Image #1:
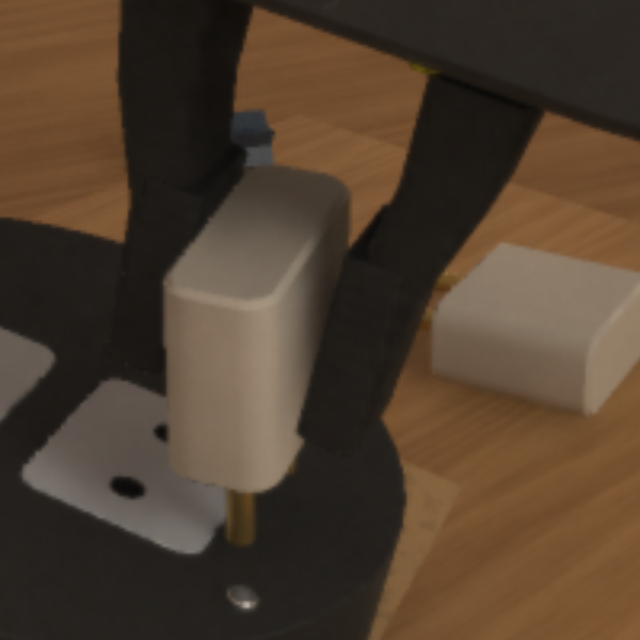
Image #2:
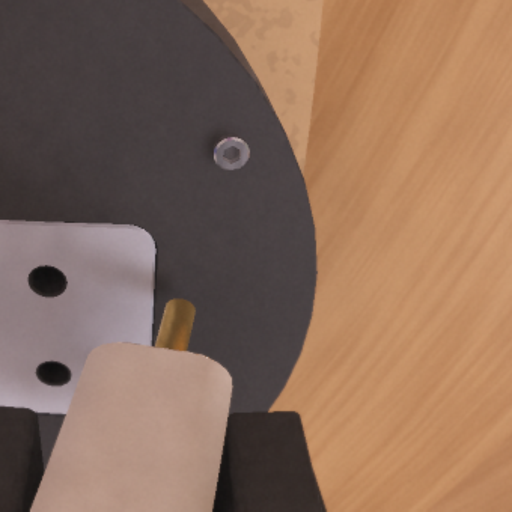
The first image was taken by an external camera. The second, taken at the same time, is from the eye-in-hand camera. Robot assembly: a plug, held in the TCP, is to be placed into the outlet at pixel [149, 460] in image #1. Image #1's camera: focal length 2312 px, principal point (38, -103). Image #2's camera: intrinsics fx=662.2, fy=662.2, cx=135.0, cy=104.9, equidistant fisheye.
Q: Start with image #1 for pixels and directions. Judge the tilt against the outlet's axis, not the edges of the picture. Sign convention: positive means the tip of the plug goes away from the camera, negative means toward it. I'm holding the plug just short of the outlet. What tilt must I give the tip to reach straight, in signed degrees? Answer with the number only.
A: -5.1

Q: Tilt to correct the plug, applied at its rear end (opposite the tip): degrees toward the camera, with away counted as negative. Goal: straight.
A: -5.1°

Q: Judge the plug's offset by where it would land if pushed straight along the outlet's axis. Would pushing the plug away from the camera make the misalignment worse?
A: No

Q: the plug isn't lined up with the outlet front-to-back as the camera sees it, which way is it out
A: forward, toward the camera

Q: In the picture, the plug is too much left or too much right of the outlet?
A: Too much right

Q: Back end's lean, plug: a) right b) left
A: b
